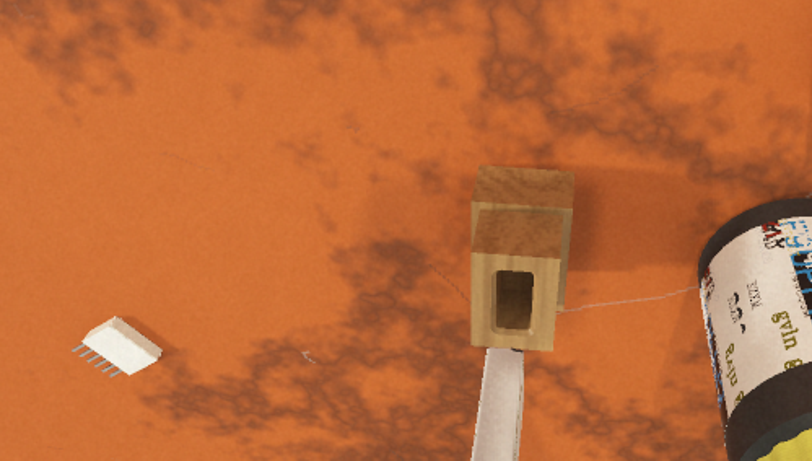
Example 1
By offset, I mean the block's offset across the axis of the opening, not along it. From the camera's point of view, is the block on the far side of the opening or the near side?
The far side
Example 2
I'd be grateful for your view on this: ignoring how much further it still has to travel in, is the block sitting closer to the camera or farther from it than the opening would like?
farther
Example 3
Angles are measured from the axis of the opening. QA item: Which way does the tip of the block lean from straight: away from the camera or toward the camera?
The tip leans 7° toward the camera.
